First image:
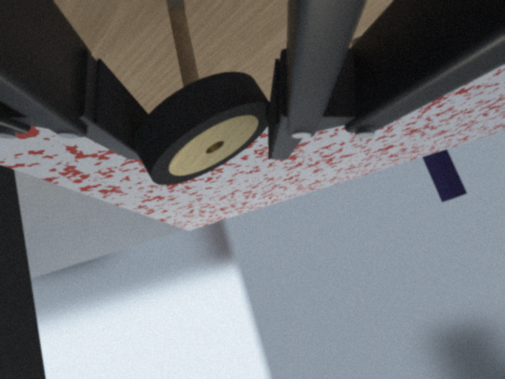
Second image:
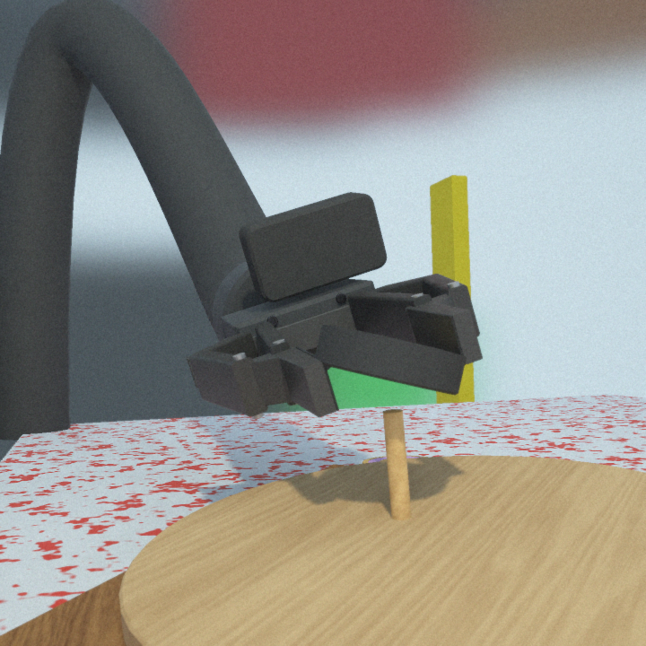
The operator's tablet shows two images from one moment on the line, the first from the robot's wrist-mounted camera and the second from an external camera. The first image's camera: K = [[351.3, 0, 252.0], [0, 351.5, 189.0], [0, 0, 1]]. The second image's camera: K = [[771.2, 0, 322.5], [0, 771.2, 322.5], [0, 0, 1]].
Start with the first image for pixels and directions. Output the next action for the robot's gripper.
Swing the gripped pulley's back end 18.7° to the left and 3.9° further from the camera, pivoting on its leading end. Shift the gripped pulley 5 mm further from the camera. Then push it straight on.
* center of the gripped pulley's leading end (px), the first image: (197,118)
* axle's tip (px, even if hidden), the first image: (194,98)
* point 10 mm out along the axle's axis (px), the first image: (199,123)
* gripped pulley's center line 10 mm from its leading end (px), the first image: (211,141)
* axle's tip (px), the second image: (392,411)
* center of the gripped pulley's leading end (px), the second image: (385,378)
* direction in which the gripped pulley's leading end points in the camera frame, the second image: [-0.22, 0.97, -0.04]
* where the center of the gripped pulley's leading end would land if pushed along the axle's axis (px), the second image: (387,408)
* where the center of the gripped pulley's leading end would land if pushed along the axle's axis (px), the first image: (191,92)

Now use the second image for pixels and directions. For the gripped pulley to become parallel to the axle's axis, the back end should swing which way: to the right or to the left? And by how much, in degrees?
17.4° left
